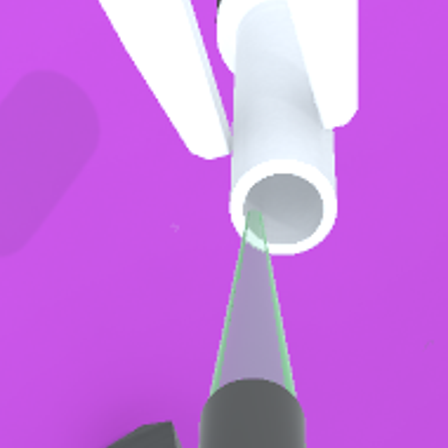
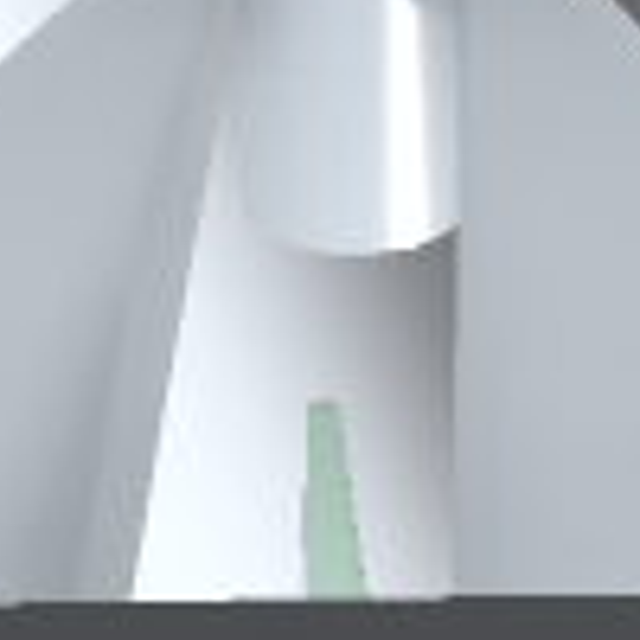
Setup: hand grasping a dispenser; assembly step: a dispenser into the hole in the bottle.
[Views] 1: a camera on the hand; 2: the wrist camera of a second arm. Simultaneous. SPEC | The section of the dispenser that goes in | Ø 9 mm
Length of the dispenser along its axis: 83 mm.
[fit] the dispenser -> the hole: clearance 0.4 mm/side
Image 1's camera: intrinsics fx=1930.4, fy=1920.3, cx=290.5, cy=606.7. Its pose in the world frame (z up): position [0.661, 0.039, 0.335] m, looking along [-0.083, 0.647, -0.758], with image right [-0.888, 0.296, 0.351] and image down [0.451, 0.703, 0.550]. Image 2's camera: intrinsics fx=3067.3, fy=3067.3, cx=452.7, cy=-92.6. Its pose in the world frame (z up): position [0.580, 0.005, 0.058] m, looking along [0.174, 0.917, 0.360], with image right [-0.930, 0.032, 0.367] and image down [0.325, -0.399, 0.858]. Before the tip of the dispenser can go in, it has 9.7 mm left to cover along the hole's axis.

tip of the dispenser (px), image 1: [254, 216]
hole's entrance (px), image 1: [283, 209]
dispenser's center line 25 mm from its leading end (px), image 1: [253, 315]
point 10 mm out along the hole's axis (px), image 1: [283, 251]
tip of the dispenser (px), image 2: [323, 406]
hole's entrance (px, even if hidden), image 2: [357, 205]
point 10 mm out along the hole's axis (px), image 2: [363, 362]
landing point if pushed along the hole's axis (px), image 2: [317, 249]
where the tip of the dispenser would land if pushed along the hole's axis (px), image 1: [255, 176]

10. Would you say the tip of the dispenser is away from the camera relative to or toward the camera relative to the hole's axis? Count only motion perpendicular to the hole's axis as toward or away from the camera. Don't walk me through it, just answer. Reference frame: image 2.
toward

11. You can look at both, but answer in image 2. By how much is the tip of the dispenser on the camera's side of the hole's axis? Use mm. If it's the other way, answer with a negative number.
5.1

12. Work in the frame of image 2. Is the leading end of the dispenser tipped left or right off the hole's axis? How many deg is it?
1° left

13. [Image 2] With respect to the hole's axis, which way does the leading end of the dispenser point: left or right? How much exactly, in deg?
1° left

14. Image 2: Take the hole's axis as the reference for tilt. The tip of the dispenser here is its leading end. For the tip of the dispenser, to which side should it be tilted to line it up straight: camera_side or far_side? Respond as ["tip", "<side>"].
["tip", "camera_side"]

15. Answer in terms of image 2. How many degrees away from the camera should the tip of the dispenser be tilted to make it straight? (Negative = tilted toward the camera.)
-5°

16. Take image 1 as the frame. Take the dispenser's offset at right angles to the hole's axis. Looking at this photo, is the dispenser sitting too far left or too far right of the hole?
It's sitting too far left.

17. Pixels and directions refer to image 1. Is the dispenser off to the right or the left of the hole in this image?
The left
